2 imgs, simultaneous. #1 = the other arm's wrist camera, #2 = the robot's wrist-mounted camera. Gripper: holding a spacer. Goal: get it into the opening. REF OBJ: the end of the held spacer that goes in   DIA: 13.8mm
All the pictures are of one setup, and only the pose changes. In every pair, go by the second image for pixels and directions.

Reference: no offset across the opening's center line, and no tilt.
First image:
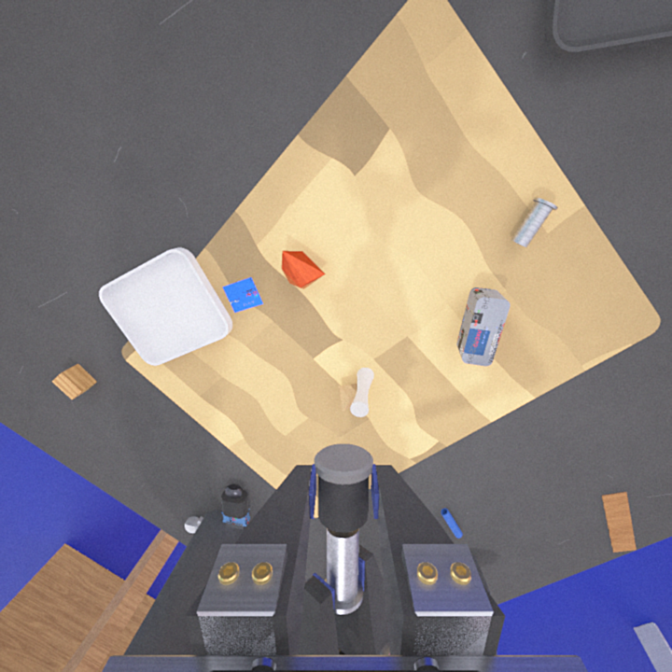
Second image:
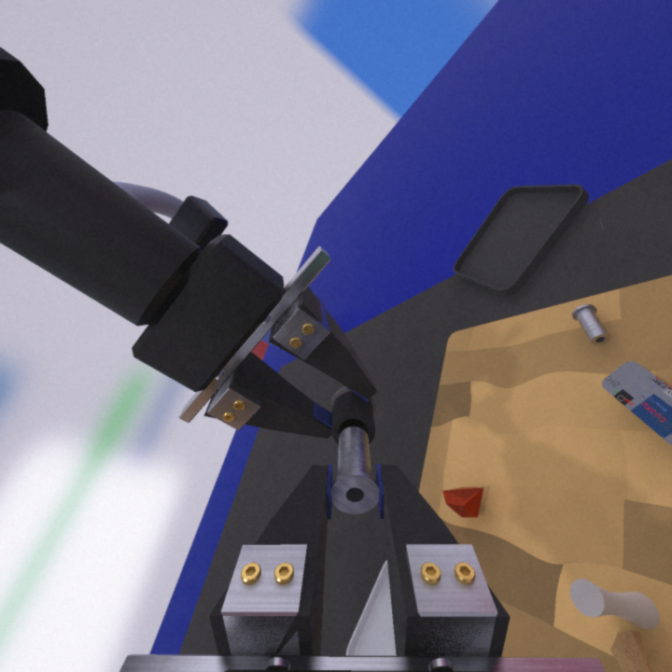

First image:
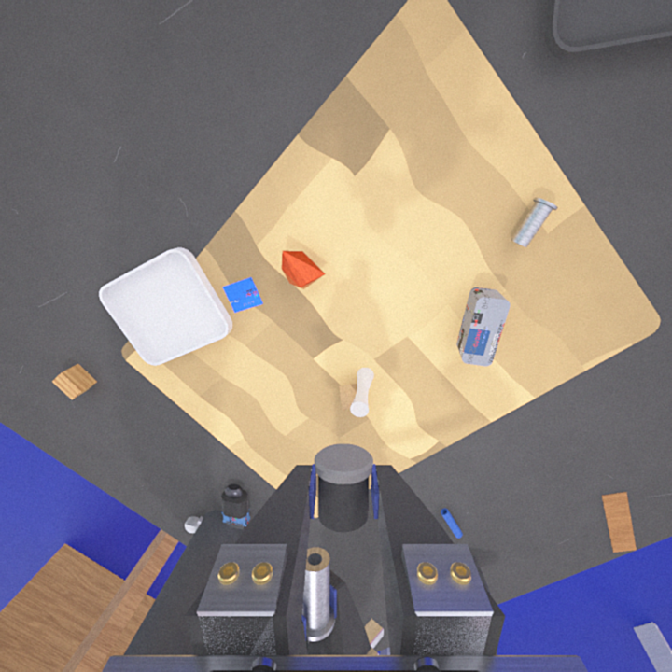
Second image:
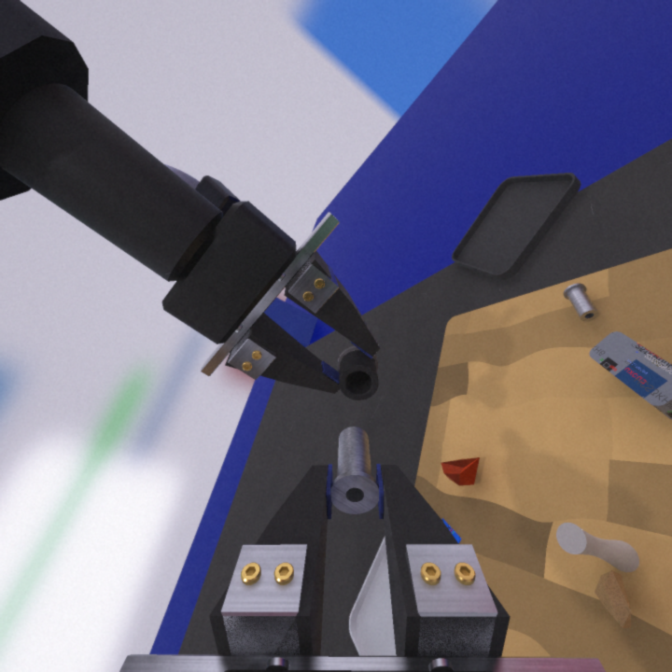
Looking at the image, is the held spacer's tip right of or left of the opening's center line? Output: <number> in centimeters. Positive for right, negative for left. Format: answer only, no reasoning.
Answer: -0.37

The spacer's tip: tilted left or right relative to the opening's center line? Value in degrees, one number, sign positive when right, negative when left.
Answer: 0

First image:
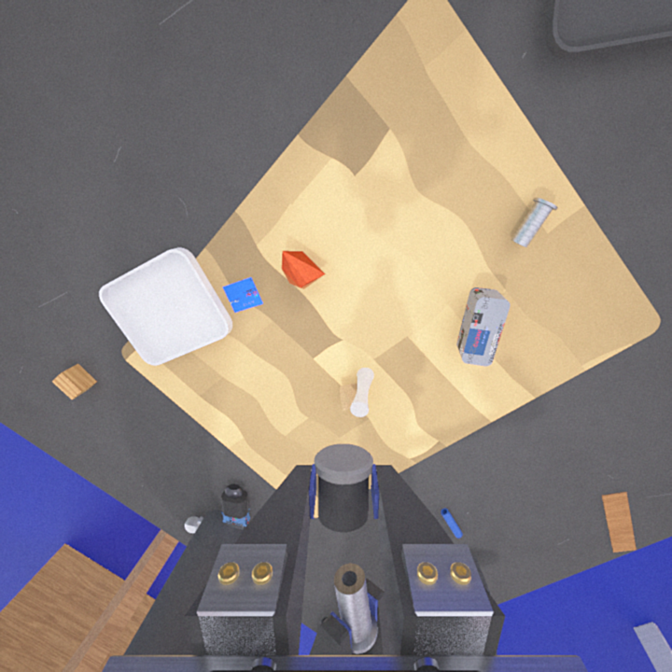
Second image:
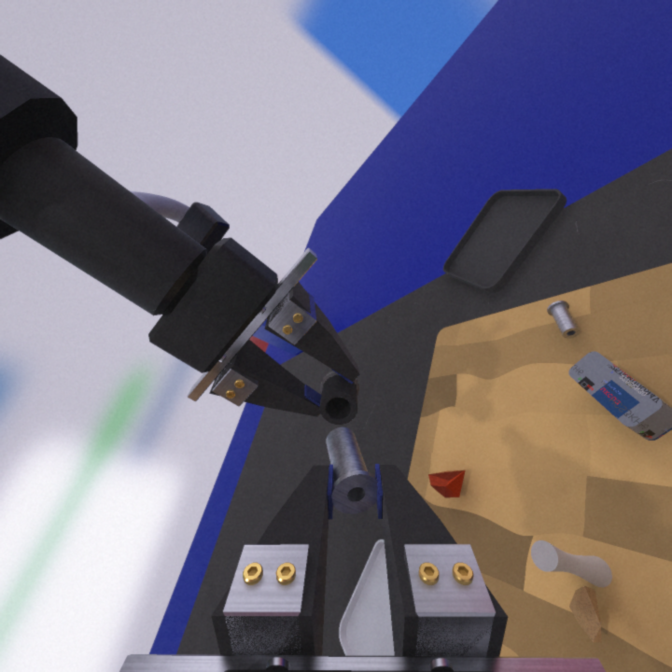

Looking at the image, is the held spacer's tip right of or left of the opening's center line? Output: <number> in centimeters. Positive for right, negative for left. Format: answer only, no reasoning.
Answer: +0.18

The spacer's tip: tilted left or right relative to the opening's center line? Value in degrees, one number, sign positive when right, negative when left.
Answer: -11

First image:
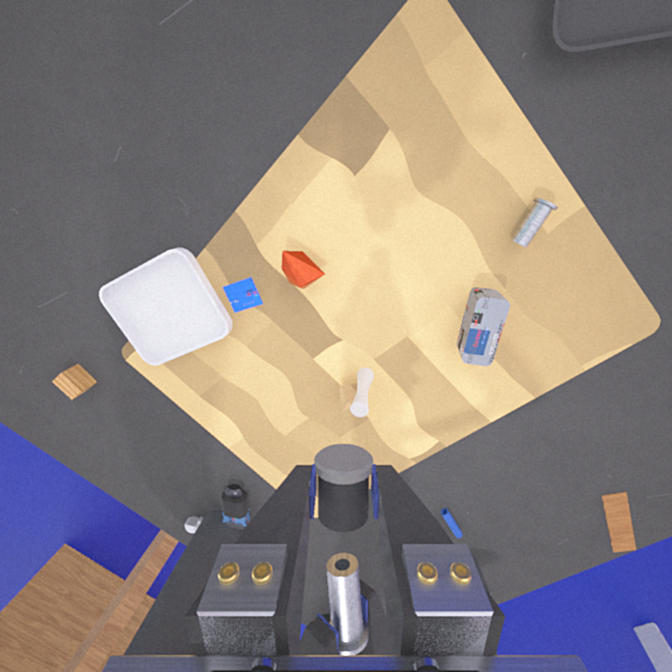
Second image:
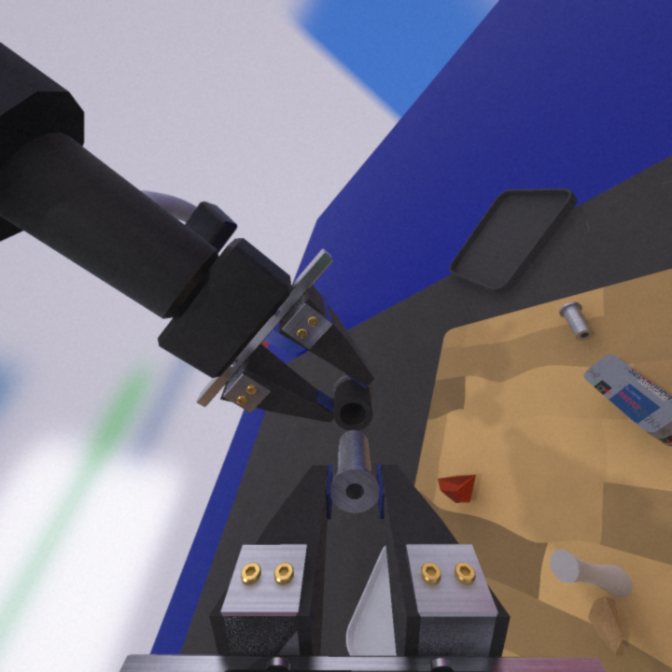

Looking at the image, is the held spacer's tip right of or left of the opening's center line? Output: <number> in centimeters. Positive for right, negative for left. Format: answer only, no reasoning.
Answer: 0.00

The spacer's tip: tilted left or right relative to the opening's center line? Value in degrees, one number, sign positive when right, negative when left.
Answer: 0

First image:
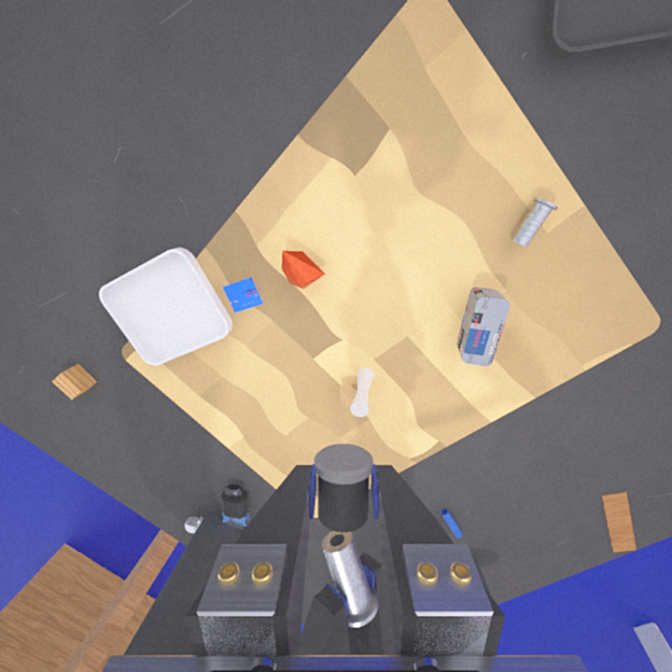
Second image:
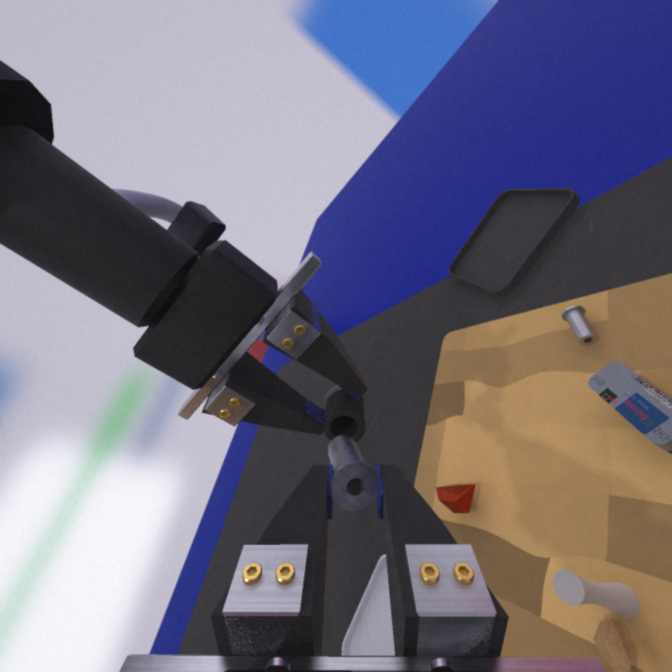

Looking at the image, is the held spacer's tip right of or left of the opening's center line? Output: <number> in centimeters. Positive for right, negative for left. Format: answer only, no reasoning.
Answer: -0.07

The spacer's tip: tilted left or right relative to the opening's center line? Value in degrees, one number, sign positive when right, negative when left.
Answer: -9

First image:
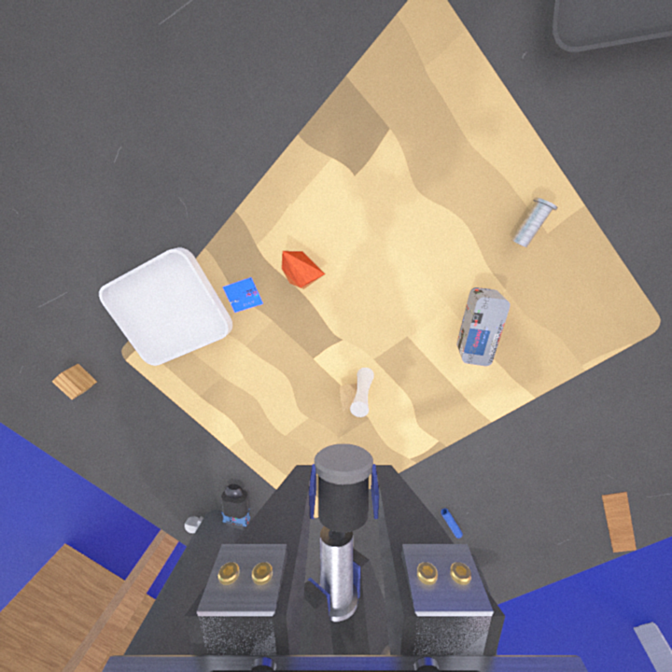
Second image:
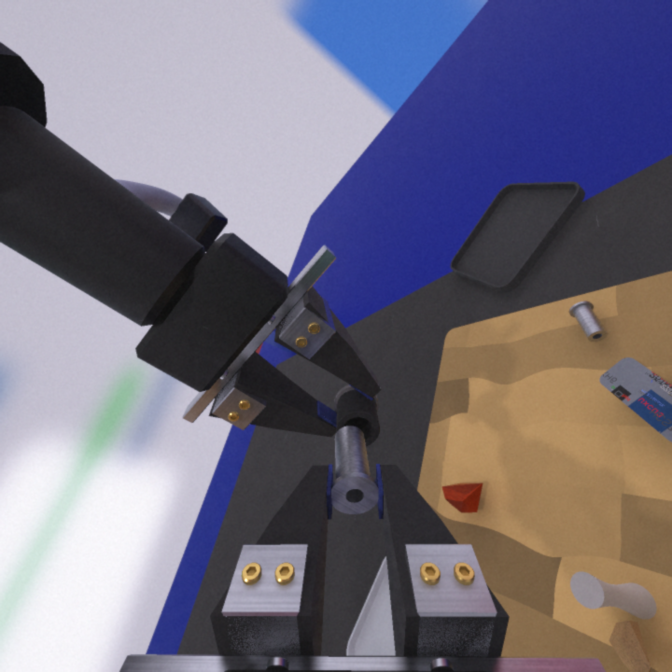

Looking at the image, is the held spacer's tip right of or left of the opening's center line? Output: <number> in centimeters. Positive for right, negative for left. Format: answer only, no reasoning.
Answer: -0.43

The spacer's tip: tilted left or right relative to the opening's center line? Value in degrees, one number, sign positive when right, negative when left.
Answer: -2
